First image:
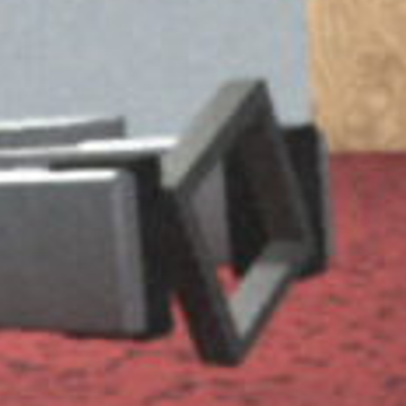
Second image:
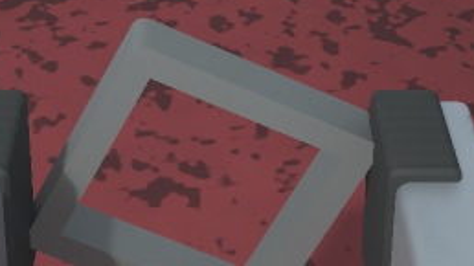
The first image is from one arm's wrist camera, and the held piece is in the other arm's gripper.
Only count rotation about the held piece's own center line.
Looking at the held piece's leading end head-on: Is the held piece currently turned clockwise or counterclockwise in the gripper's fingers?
counterclockwise
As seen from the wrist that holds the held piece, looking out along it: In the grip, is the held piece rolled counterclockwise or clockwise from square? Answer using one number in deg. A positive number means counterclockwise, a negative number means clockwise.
-26
